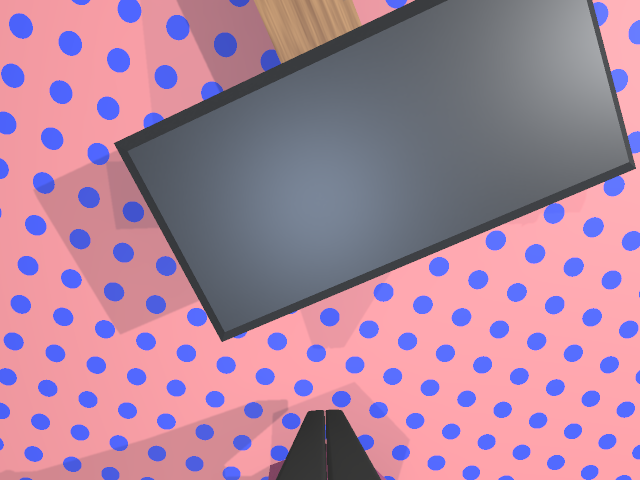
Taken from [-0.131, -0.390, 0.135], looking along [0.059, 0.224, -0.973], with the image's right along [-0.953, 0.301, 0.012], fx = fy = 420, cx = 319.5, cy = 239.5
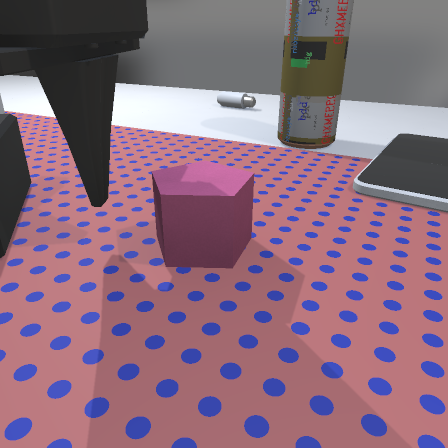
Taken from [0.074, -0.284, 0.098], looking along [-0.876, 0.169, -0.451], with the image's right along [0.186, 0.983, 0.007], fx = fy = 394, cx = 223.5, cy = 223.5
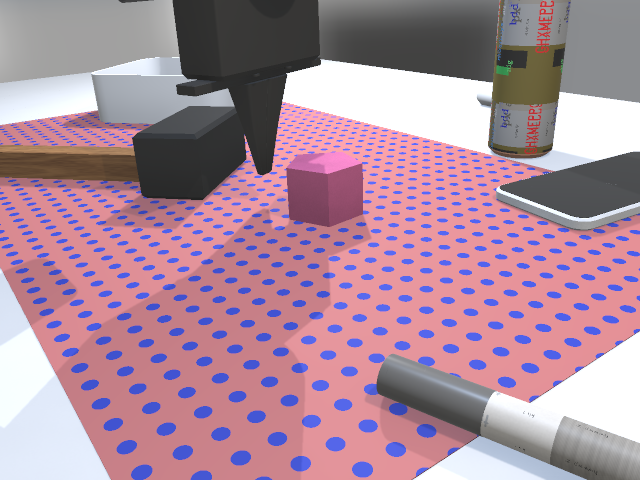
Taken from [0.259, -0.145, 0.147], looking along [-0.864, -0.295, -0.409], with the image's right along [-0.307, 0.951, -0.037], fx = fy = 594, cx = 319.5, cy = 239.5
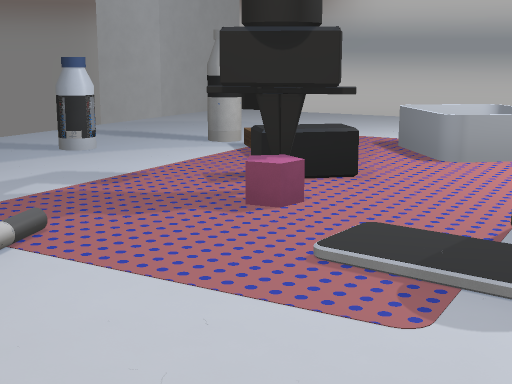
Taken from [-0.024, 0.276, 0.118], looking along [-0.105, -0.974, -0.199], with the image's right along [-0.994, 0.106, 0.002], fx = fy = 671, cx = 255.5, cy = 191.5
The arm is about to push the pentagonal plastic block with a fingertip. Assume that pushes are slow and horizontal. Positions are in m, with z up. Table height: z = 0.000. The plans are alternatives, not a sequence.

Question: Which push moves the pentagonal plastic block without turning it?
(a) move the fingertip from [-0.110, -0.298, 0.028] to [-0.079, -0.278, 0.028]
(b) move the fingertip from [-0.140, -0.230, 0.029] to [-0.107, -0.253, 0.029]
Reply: (b)

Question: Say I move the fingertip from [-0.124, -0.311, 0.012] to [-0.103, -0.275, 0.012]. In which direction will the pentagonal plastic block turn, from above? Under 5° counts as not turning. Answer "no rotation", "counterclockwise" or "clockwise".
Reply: no rotation

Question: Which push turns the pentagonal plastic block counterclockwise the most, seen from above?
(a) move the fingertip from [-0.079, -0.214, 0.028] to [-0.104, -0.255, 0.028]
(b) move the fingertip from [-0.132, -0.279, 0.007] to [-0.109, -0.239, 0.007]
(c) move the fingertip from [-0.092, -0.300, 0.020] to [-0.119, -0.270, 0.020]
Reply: (a)
